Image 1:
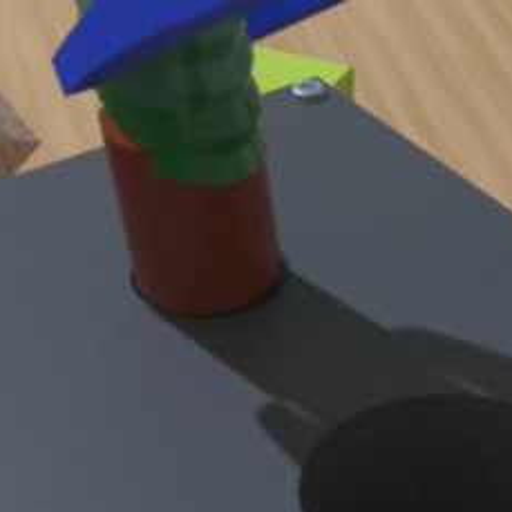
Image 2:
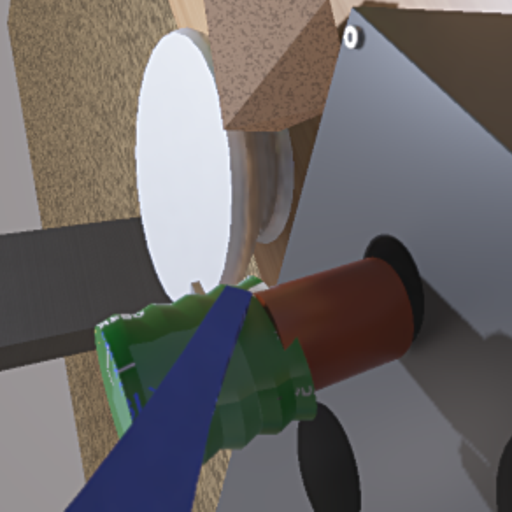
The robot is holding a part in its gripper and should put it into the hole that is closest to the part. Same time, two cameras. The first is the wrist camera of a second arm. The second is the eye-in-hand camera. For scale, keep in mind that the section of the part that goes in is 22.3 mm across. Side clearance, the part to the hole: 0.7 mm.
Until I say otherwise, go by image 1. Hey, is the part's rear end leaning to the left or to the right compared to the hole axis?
Left
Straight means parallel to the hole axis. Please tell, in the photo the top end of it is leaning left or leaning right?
left
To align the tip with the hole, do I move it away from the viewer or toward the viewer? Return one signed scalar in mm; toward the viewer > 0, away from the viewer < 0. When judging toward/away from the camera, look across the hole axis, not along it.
-3
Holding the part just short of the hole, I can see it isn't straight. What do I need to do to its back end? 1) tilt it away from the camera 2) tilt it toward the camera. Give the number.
1
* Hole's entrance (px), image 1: [210, 271]
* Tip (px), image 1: [208, 271]
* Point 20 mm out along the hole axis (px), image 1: [202, 155]
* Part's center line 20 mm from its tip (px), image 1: [187, 159]
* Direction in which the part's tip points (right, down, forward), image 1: [0.13, 0.69, 0.71]
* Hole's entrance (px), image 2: [390, 289]
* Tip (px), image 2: [386, 306]
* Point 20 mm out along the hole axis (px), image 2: [311, 308]
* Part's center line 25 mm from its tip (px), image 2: [281, 342]
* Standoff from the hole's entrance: 2 mm
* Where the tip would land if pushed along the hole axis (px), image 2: [394, 304]
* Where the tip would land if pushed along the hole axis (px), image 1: [209, 283]
